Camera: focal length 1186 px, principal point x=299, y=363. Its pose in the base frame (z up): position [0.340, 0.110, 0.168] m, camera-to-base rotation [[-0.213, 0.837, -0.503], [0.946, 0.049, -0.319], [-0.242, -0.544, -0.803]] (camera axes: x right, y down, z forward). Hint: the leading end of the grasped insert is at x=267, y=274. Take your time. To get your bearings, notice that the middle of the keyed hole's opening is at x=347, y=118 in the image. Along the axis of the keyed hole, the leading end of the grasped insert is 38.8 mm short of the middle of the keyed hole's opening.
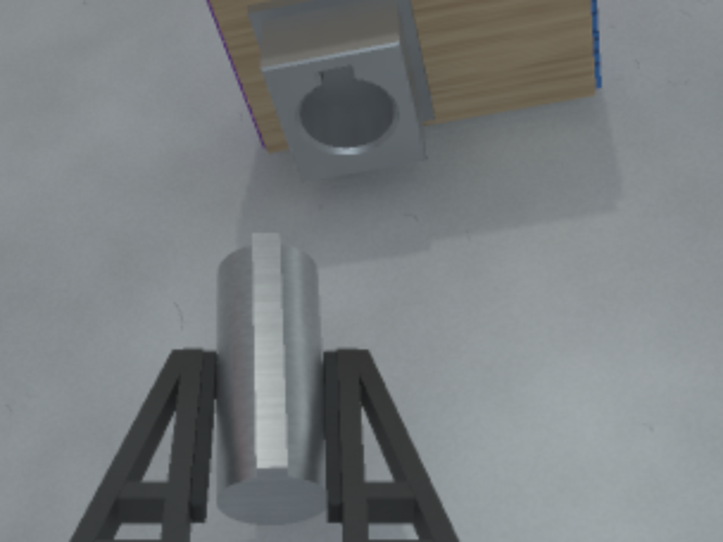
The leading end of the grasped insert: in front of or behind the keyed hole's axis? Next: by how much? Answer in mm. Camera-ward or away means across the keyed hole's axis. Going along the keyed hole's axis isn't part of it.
in front, 4.7 mm
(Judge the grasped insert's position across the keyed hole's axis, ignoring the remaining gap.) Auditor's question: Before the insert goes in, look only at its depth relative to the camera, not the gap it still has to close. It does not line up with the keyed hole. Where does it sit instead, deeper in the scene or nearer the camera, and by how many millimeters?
Nearer the camera, 4.7 mm
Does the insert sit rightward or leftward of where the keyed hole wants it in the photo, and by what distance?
Leftward, 13.3 mm
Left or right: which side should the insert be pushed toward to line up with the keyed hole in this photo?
right
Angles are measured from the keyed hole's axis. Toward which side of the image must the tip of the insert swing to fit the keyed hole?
Right
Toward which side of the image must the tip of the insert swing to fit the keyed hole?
Right
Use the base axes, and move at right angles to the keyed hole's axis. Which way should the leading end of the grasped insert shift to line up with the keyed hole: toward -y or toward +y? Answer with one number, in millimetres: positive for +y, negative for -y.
11.6
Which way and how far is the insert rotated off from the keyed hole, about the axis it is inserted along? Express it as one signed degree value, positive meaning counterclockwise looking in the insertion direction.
-14°
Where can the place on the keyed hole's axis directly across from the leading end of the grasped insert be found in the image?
x=352, y=292
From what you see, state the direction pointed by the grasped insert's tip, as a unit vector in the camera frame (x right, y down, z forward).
[-0.04, -0.85, 0.53]
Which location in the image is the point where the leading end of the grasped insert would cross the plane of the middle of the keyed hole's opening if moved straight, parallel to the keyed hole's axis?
x=271, y=98
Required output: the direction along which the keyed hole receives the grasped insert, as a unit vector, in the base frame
[-0.98, -0.22, 0.00]
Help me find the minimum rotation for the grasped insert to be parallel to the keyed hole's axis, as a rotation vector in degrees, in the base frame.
[1, -3, -1]
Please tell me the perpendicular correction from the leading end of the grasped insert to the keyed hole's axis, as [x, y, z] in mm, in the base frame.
[-2.6, 11.6, -7.6]
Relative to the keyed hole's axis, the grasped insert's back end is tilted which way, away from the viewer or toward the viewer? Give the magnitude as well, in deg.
away, 2 degrees
